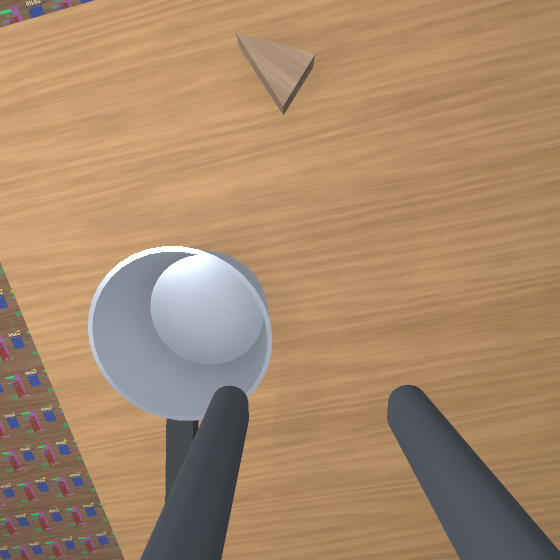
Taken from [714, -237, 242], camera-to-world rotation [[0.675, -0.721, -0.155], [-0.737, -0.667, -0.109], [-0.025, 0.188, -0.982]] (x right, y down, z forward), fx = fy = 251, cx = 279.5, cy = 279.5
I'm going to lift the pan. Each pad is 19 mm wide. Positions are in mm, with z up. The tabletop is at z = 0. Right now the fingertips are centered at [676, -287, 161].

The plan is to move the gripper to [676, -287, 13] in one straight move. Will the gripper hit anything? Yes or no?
Yes

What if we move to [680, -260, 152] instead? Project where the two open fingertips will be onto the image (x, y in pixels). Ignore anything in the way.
[204, 342] and [333, 340]

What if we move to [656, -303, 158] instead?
[247, 458] and [372, 458]

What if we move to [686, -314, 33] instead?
[301, 317] and [358, 317]

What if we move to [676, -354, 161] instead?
[377, 510] and [504, 511]

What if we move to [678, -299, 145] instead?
[279, 395] and [394, 394]

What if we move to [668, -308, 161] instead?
[276, 455] and [407, 456]

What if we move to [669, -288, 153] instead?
[241, 405] and [365, 405]

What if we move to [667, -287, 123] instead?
[248, 368] and [343, 367]
